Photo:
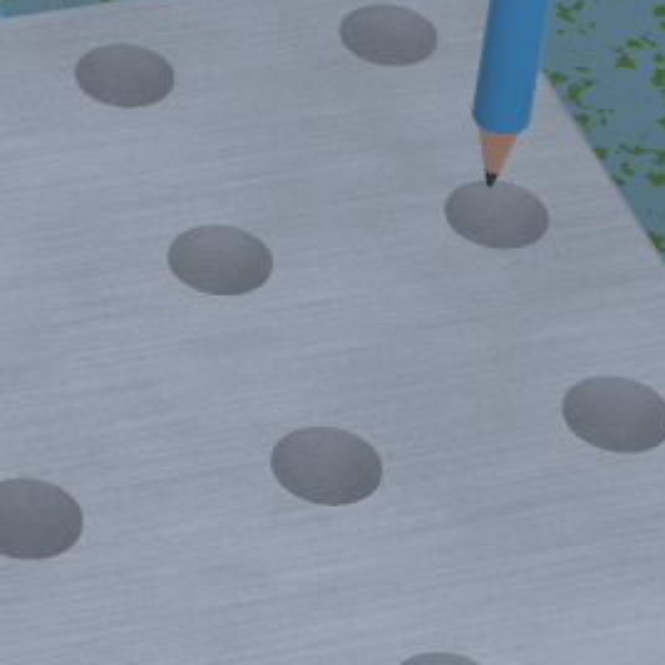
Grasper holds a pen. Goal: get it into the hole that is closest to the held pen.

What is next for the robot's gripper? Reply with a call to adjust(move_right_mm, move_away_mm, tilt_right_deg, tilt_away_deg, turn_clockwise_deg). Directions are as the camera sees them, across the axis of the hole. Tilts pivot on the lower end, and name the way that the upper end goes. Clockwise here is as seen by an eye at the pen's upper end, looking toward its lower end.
adjust(1.5, 1.4, 0, 0, 0)
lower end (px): x=489, y=185
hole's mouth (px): x=496, y=214
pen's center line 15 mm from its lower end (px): x=504, y=93
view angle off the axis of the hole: 50°
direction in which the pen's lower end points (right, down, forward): [-0.02, 0.81, 0.58]
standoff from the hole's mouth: 6 mm
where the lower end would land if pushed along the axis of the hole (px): x=484, y=219
